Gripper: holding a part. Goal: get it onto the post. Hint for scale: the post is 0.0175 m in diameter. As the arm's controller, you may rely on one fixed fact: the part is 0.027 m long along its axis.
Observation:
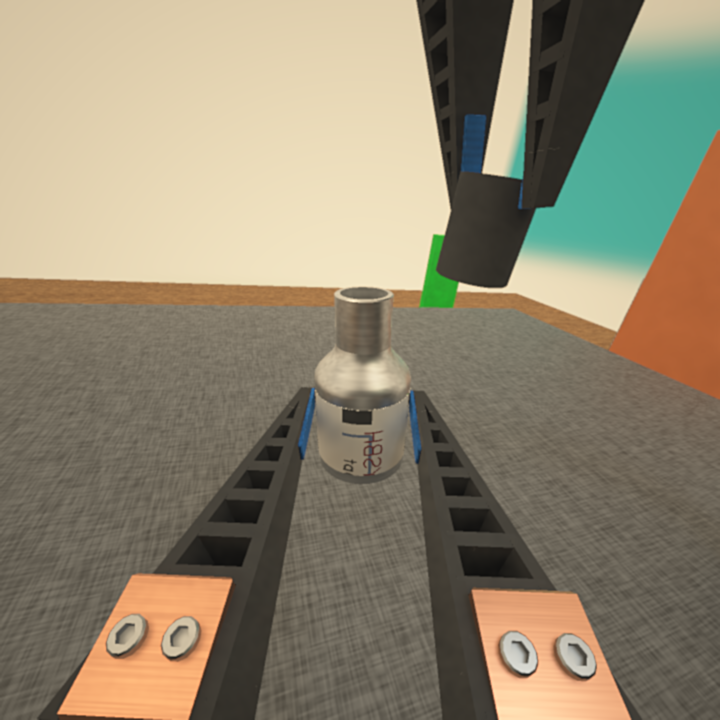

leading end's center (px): (470, 277)
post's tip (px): (364, 292)
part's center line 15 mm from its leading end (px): (486, 225)
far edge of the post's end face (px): (368, 286)
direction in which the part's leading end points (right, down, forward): [-0.14, 0.85, 0.50]
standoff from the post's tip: 3 mm
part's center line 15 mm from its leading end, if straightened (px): (479, 225)
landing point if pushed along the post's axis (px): (468, 288)
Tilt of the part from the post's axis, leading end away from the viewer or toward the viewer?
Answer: away
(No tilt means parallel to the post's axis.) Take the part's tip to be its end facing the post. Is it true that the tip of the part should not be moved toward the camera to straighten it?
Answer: No
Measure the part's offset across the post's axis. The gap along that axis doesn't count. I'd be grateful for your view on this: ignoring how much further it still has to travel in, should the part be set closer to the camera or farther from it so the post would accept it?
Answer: closer
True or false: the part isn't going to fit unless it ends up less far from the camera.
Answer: True
